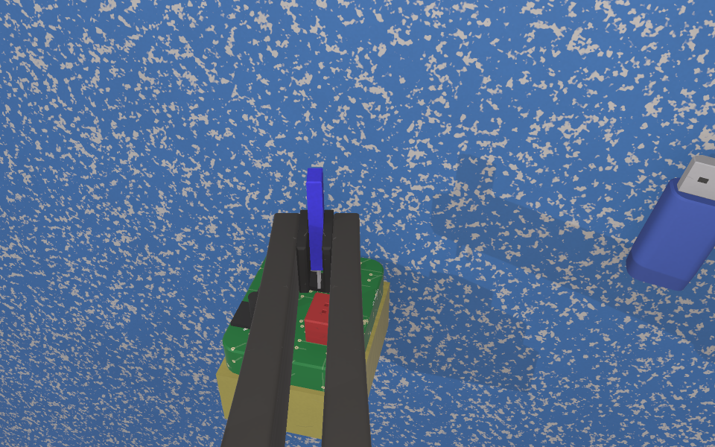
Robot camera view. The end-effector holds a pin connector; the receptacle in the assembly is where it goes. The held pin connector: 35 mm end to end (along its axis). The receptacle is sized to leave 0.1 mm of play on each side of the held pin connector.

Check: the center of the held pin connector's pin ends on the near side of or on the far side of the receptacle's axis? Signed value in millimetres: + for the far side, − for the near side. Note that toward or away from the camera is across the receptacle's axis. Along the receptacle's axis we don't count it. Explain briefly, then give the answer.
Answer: Tip at (319,284), receptacle at (325,307)
Gap along the axis ≈ 9.4 mm
Pushed straight in, it lands at (320,309)
Its miss has a component of 1.2 px to the near side
Scale that way ≈ 2.64 px/mm
Offset = 1.2 / 2.64 = 0.5 mm
Final answer: -0.5

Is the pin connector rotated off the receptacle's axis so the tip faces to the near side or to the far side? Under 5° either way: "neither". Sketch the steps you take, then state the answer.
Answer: If it were straight, the pin connector would be seen about 47° from end-on
It's seen about 46° from end-on
Its back end leans 47 - 46 = 1° to the near side, so its tip points to the far side
Final answer: neither

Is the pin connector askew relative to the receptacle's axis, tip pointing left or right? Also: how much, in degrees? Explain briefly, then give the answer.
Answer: Tip at (319,284)
30 mm back along its center line: (315,191)
If it were straight, that would be at (314,190)
The difference has a component of 0.4 px right
At about 4.27 px/mm, that's 0.4 / 4.27 = 0.1 mm
Its back end leans asin(0.1 / 30) = 0° that way
Final answer: 0°

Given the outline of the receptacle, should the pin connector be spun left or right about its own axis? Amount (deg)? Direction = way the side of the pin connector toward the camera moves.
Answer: Left, 14°

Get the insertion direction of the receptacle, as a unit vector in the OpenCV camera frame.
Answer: [0.00, 0.79, 0.62]

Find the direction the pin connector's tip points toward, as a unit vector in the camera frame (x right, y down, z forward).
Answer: [0.00, 0.78, 0.62]

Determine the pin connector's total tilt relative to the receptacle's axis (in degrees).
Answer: 0°
